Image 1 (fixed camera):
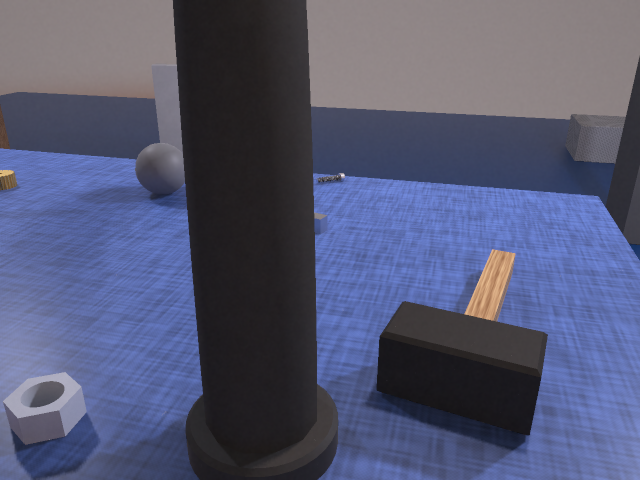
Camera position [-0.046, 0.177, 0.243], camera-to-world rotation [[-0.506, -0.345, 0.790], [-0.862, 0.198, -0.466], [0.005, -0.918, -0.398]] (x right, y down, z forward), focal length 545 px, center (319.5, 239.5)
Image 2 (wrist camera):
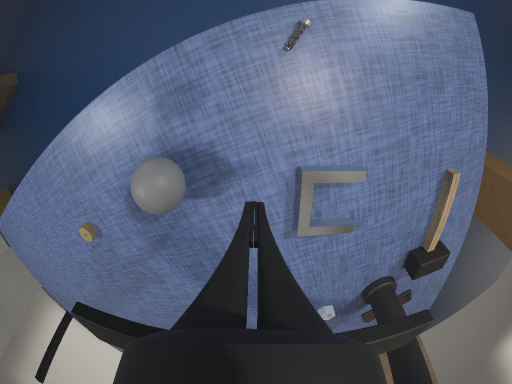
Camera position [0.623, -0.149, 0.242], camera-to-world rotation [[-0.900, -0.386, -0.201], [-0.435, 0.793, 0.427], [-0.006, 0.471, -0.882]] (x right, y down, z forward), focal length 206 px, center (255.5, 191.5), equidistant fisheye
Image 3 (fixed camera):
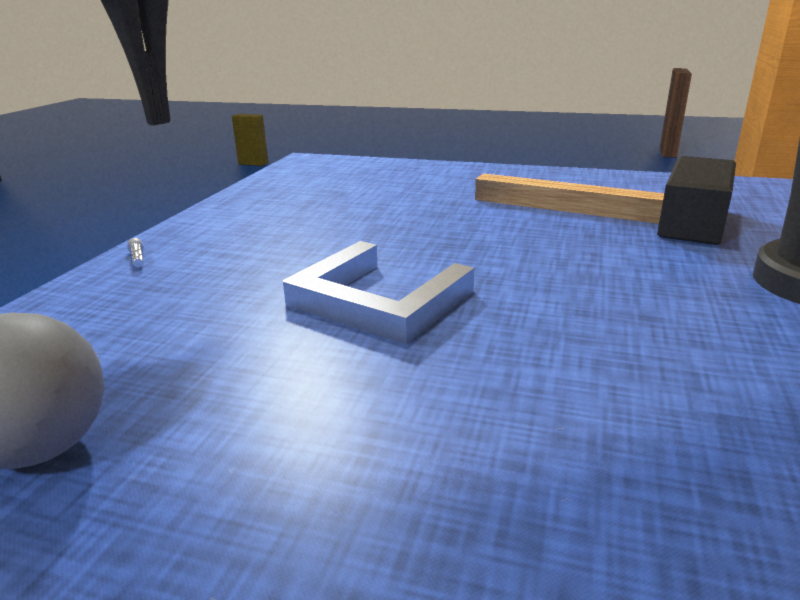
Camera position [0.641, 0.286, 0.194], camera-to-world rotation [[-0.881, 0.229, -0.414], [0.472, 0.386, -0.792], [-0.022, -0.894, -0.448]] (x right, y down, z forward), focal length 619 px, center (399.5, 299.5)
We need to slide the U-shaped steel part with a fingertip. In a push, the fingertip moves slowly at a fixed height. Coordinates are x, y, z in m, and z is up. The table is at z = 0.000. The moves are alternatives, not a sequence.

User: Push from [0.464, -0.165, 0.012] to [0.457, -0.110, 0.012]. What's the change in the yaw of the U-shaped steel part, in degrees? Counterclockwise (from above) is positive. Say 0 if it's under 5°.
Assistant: -10

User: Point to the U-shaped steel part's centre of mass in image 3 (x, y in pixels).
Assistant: [371, 291]

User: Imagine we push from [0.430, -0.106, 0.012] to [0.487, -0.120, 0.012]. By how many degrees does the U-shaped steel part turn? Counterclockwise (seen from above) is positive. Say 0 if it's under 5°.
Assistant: 22

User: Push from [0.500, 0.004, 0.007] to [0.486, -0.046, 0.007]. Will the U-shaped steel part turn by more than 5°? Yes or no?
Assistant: Yes

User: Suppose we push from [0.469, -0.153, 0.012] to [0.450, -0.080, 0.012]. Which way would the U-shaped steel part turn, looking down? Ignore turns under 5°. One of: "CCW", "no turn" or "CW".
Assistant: CW
